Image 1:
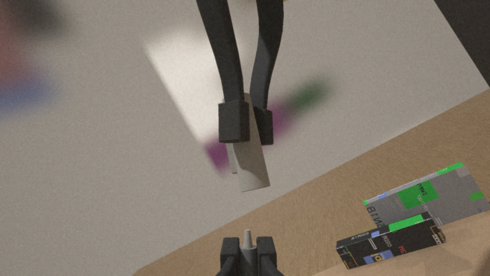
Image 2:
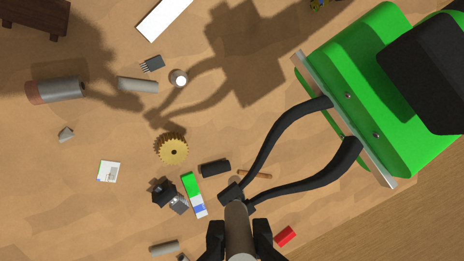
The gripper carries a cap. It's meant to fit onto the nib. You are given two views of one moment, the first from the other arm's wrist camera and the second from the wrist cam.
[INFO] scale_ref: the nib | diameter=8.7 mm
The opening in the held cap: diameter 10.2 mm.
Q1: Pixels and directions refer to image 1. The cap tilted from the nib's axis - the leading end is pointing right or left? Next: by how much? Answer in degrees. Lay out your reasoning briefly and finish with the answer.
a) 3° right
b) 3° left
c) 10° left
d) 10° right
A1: Leading end at [255, 189]
20 mm back along its center line: [246, 147]
If it were straight, that would be at [254, 146]
The difference has a component of 7.6 px left
At about 2.1 px/mm, that's 7.6 / 2.1 = 3.6 mm
Its tail end leans asin(3.6 / 20) = 10° that way, so its leading end points right
Final answer: d
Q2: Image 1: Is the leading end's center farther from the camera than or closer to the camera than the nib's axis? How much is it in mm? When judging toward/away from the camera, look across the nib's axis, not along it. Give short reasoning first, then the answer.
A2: Image 1: leading end at [255, 189], nib at [247, 229]
Image 2: leading end at [235, 210], nib at [236, 208]
Let g be the gap along the axis, d the offset away from image 1's camera, and s the offset to the right in image 1
s ≈ 4.3 mm
In image 1 it looks 17.6 mm out along the axis: 0.98 g + 0.21 d = 17.6
In image 2 it looks -0.4 mm across the axis (right is positive): -0.84 d - 0.55 s = -0.4
Solving: g = 18.5 mm, d = -2.3 mm
Final answer: 2.3 mm closer
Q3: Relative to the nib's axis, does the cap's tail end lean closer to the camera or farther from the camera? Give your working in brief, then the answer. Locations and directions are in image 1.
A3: If it were straight, the cap would be seen about 86° from end-on
It's seen about 89° from end-on
Its tail end leans 89 - 86 = 3° farther from the camera, so its leading end points closer to the camera
Final answer: Farther
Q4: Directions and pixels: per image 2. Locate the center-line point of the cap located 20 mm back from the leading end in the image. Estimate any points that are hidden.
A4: [238, 231]
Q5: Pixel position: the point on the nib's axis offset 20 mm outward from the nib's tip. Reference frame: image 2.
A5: [236, 219]
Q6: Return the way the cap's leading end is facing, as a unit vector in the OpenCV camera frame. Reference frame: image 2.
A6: [-0.04, -0.22, 0.98]
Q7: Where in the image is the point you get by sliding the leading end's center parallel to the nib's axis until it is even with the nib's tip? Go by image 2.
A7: [235, 201]
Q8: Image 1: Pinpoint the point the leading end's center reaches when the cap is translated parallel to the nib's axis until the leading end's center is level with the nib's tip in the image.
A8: [257, 230]
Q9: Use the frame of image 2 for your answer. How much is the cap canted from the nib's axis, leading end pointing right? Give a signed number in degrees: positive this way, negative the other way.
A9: -3
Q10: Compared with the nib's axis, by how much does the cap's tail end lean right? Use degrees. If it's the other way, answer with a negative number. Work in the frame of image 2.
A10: 3
